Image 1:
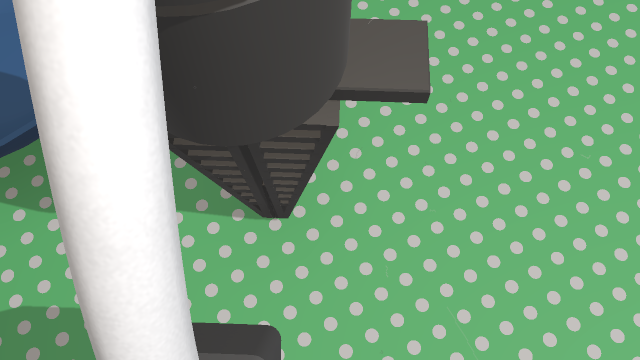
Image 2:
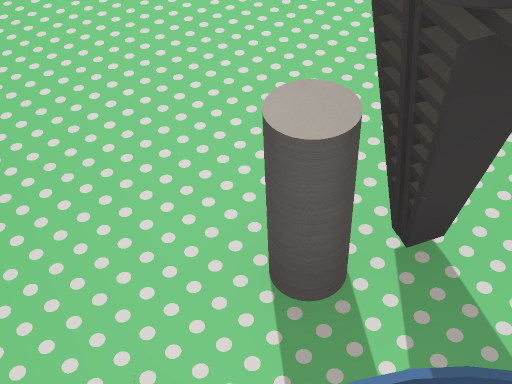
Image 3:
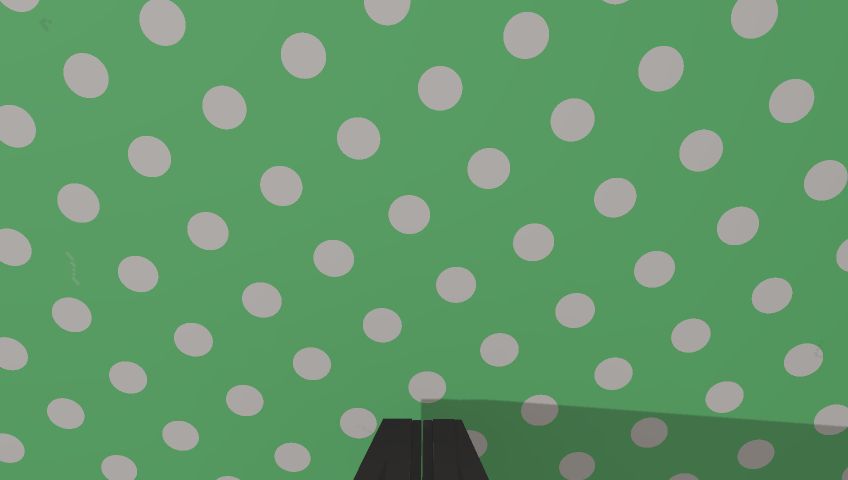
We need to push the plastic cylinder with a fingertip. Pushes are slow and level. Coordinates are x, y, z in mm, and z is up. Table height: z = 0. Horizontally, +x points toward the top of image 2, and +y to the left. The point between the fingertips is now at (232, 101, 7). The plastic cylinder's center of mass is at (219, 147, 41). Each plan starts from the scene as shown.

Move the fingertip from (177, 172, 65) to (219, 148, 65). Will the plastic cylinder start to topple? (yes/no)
yes

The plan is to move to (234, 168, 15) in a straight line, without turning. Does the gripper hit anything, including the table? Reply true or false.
true
